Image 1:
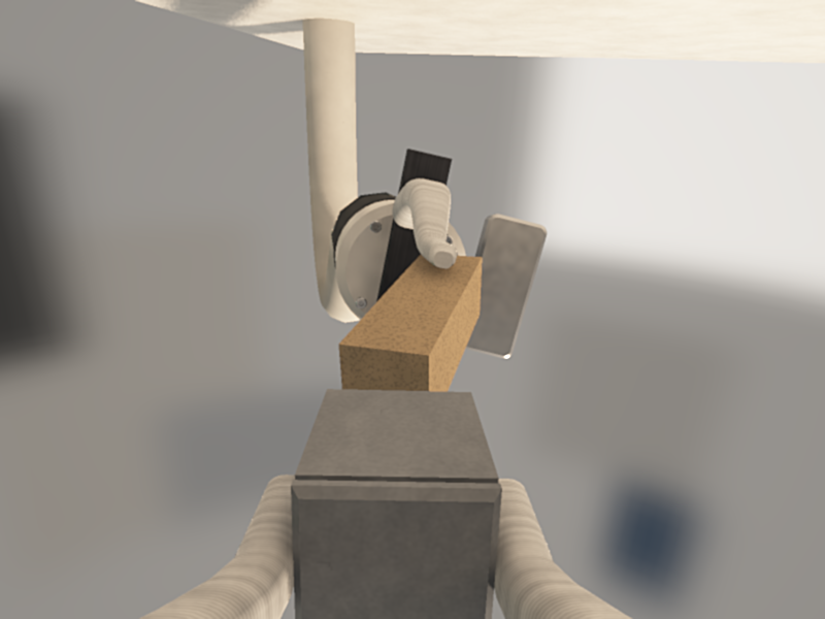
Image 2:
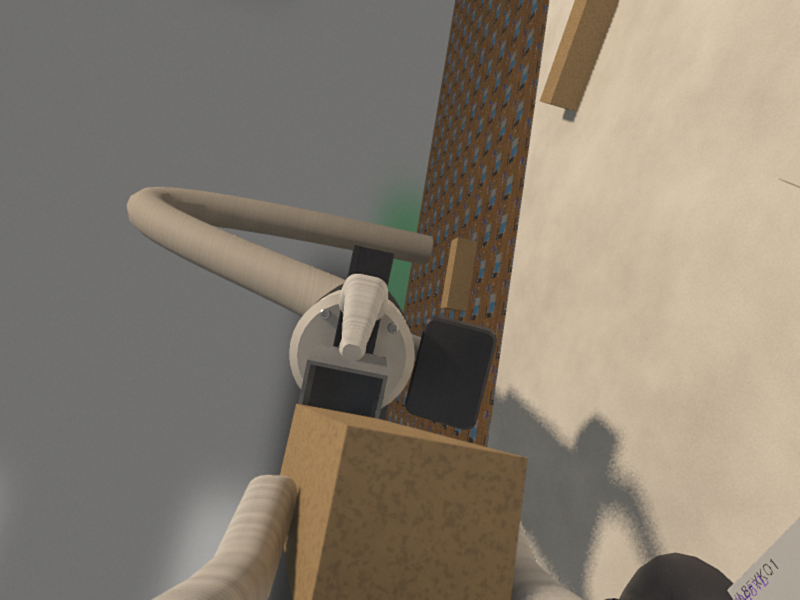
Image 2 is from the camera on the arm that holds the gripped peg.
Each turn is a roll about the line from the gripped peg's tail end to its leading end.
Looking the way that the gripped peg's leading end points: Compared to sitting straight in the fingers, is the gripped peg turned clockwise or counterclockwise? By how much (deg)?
clockwise, 9.3 deg
